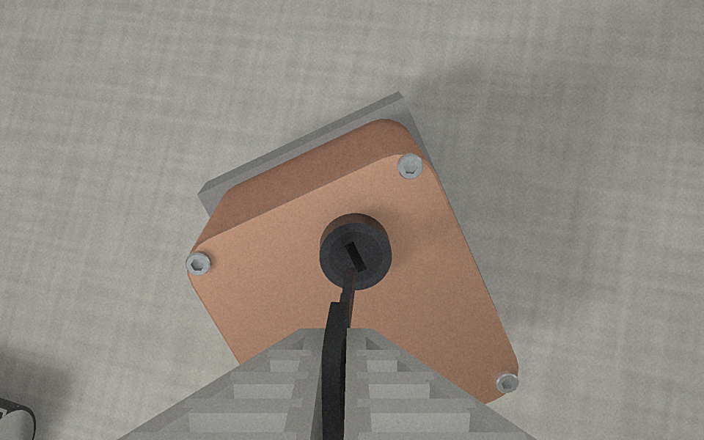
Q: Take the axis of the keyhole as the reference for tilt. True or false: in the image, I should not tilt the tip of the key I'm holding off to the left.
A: False
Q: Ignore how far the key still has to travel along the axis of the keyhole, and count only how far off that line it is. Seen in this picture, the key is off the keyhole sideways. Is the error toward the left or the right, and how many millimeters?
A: Toward the left, 1 mm
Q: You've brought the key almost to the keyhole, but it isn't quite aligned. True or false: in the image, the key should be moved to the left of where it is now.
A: False
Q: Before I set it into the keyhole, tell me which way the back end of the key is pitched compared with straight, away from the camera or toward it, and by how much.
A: Away from the camera by 3°
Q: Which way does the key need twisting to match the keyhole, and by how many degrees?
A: Counterclockwise, 25°
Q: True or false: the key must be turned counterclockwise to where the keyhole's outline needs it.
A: True
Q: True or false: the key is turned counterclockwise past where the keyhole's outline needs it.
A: False
